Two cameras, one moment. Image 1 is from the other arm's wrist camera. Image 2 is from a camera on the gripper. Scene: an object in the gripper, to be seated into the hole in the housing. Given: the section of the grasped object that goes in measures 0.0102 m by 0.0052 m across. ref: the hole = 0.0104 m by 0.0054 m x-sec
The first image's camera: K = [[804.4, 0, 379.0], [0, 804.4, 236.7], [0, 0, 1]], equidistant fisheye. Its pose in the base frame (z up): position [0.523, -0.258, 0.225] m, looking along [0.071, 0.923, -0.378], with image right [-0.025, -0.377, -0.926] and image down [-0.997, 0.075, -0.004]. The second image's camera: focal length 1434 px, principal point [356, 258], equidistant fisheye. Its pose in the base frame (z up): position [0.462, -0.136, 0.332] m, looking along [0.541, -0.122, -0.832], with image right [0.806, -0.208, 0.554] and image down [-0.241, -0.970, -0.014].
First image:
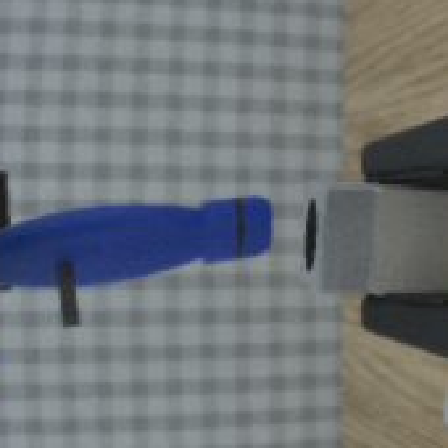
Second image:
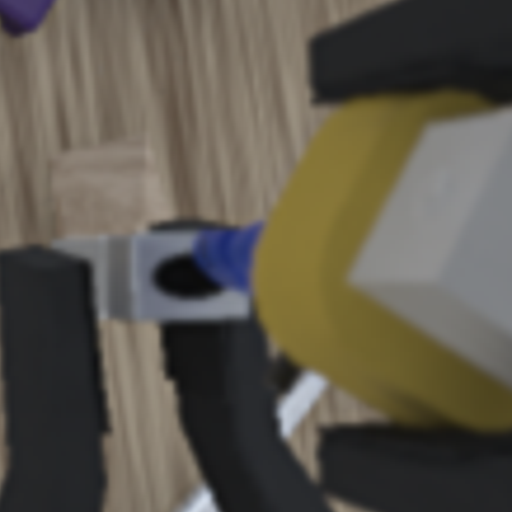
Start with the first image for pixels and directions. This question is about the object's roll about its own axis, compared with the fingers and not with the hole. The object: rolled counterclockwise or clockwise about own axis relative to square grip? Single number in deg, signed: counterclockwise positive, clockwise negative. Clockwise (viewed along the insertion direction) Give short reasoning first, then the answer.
Across its leading end, its midline runs from [266, 248] to [270, 201]
Square in the fingers, that would run from [270, 254] to [266, 195]
So it's rolled about 32° clockwise
Answer: -32
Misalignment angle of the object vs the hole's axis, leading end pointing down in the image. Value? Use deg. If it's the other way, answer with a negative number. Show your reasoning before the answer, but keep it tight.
Leading end at [268, 225]
30 mm back along its center line: [47, 252]
If it were straight, that would be at [46, 219]
The difference has a component of 32.9 px down in the image
At about 7.77 px/mm, that's 32.9 / 7.77 = 4.2 mm
Its tail end leans asin(4.2 / 30) = 8° that way, so its leading end points up in the image
Answer: -8
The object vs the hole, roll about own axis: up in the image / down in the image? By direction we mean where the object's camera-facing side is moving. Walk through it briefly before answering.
Across its leading end, its midline runs from [266, 248] to [270, 201]
Matched to the hole, that would run from [270, 254] to [266, 195]
So it's rolled about 32° down in the image
Answer: down
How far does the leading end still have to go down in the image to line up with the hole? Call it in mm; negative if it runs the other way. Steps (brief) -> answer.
Leading end at [268, 225], hole at [310, 235]
Gap along the axis ≈ 5.7 mm
Pushed straight in, it lands at [308, 226]
Its miss has a component of 8.9 px up in the image
Scale that way ≈ 7.27 px/mm
Offset = 8.9 / 7.27 = 1.2 mm
Answer: 1.2
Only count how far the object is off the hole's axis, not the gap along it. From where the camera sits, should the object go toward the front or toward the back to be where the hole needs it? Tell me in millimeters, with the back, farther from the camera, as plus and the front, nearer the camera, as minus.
-1.2 mm
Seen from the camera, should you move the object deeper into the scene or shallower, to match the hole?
Shallower
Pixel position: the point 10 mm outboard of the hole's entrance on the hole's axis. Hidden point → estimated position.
[239, 233]
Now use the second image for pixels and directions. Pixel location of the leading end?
[227, 263]
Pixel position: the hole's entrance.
[193, 276]
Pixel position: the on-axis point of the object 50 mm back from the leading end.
[470, 262]
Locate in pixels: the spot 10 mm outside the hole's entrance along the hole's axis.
[239, 275]
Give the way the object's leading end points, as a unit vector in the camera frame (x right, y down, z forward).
[-0.45, 0.00, 0.90]
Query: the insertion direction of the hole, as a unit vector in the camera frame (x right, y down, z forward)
[-0.57, 0.02, 0.82]
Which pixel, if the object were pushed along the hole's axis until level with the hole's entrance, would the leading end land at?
[201, 263]
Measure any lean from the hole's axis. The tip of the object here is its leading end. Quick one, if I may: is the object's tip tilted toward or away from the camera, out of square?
Away
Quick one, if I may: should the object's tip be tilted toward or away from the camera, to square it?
Toward
